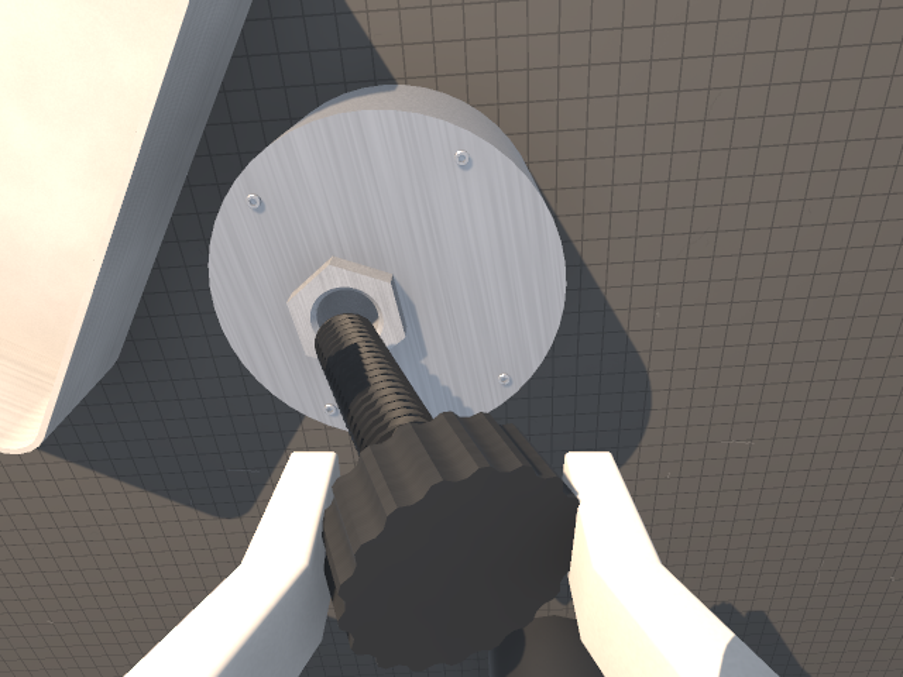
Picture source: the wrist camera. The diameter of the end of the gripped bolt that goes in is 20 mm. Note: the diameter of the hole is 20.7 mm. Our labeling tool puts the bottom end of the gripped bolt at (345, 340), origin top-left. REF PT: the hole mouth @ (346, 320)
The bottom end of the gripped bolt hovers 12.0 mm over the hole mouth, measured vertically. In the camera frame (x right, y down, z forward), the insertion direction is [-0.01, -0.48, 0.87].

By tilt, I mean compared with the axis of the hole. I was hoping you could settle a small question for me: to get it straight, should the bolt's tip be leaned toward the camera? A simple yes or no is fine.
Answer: Yes
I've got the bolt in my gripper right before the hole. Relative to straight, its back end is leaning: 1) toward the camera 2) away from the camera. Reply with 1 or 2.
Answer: 1
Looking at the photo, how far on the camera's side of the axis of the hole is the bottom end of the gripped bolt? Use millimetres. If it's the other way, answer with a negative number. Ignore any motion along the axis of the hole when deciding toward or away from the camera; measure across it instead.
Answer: -0.5
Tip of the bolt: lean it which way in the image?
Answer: Right
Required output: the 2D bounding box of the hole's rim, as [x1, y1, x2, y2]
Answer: [315, 292, 378, 347]
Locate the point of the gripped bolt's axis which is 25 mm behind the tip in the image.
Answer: (365, 379)
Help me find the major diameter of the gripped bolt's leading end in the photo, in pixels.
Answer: 59
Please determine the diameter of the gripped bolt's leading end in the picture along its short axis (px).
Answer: 50
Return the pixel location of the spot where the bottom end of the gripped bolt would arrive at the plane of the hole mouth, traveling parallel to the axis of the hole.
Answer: (350, 322)
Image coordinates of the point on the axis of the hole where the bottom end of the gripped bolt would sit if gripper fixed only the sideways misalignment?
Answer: (341, 338)
